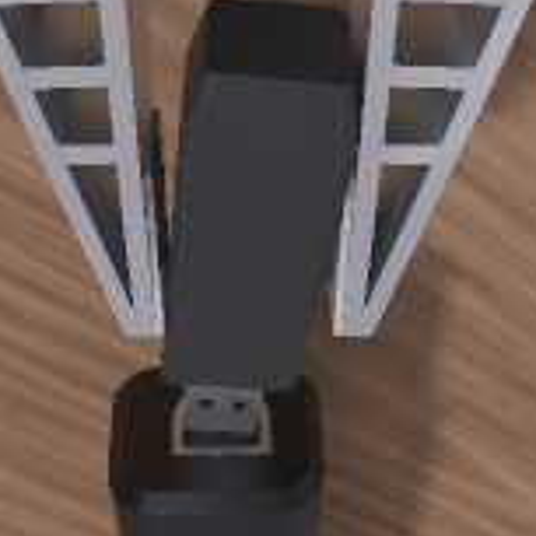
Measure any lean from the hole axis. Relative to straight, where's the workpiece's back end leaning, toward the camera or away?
It's leaning toward the camera.
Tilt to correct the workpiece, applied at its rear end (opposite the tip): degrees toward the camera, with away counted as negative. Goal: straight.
-8°
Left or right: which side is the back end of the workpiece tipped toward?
Right
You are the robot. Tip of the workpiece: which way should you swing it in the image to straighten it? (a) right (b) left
a
